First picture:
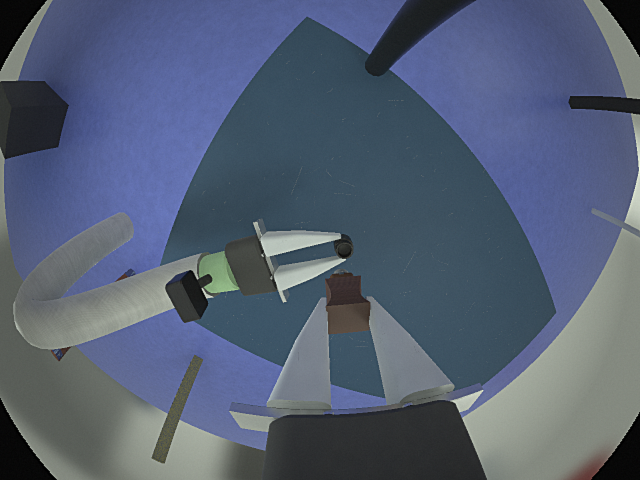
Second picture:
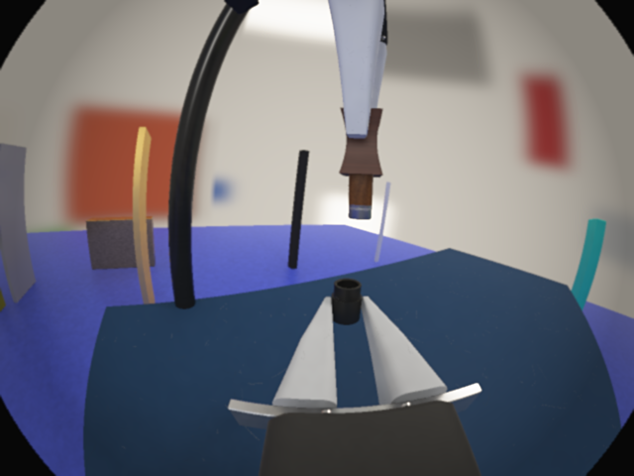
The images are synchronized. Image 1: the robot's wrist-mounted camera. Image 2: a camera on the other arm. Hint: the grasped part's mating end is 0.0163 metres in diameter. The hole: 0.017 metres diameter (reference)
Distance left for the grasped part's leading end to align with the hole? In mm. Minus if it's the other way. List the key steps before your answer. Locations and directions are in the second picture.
Tip at [359, 218], hole at [347, 283]
Gap along the axis ≈ 52.0 mm
Pushed straight in, it lands at [354, 288]
Its miss has a component of 7.6 px right
Scale that way ≈ 1.31 px/mm
Offset = 7.6 / 1.31 = 5.8 mm
=> 5.8

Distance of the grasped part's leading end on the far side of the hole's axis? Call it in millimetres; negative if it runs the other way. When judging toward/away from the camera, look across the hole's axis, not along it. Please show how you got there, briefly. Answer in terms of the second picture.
The second picture: tip at [359, 218], hole at [347, 283]
The first picture: tip at [341, 275], hole at [344, 251]
Let g be the gap along the axis, d the offset away from the second picture's camera, and s the offset to the right in the second picture
s ≈ 5.8 mm
In the second picture it looks 43.7 mm out along the axis: 0.91 g + 0.41 d - 0.01 s = 43.7
In the first picture it looks -10.2 mm across the axis (right is positive): 0.99 d - 0.16 s = -10.2
Solving: g = 52.3 mm, d = -9.4 mm
=> -9.4

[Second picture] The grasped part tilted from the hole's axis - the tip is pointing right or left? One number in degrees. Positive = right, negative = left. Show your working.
Tip at [359, 218]
50 mm back along its center line: [361, 145]
If it were straight, that would be at [361, 145]
The difference has a component of 0.0 px left
At about 1.49 px/mm, that's 0.0 / 1.49 = 0.0 mm
Its back end leans asin(0.0 / 50) = 0° that way
=> 0
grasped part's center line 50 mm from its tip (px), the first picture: [345, 303]
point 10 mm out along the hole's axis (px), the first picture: [345, 254]
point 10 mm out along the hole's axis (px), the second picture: [348, 271]
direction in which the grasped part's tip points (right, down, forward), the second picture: [-0.02, 0.98, 0.20]
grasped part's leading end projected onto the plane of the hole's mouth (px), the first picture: [337, 256]

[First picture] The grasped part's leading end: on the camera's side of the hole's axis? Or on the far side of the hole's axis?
far side

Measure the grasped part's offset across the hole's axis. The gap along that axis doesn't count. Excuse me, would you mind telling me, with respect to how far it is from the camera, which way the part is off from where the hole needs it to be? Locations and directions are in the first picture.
Too far from the camera
